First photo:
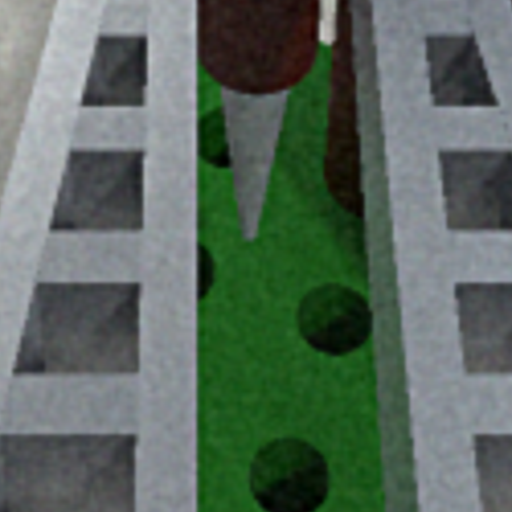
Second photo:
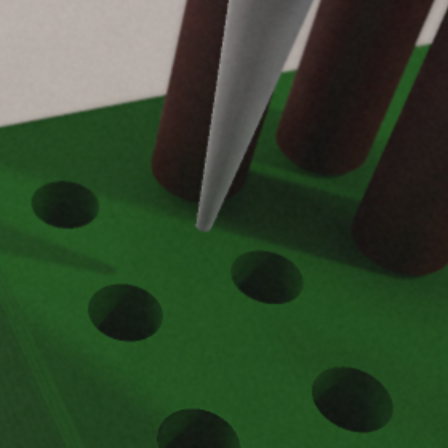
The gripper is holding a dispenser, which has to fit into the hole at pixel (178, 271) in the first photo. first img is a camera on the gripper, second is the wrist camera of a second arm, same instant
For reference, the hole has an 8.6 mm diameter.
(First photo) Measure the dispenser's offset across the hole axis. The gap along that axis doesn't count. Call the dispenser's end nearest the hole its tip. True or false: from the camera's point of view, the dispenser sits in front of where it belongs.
True

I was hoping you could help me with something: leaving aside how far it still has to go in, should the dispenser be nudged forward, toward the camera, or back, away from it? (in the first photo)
back

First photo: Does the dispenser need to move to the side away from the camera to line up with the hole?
Yes

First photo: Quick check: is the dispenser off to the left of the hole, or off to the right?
It's off to the right.

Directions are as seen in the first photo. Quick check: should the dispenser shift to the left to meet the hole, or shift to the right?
It should shift to the left.

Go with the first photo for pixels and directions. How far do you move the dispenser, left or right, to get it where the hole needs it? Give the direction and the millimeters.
8 mm left
